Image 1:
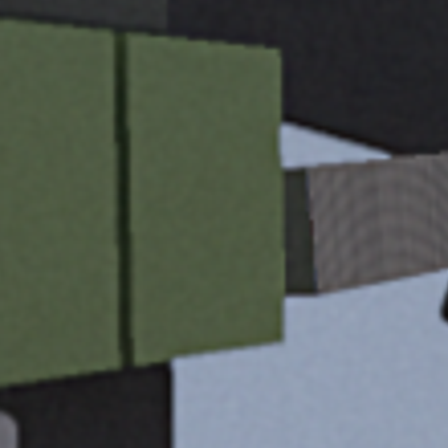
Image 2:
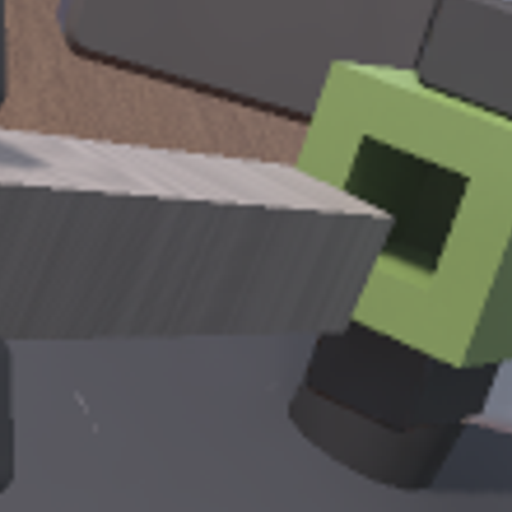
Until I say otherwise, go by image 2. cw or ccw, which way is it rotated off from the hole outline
cw
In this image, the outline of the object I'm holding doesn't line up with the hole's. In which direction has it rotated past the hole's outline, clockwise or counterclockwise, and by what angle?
Clockwise, 3°.
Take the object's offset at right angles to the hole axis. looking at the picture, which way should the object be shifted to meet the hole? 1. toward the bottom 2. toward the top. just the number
2
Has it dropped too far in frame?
Yes
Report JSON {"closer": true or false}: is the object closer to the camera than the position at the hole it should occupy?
{"closer": false}
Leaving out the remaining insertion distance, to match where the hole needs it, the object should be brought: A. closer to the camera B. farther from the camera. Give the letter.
A
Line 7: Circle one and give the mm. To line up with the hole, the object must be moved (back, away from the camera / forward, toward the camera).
Forward, toward the camera, 0.7 mm
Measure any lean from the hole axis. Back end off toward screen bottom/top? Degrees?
Toward screen top, 2°
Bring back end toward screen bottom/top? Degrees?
Toward screen bottom, 2°
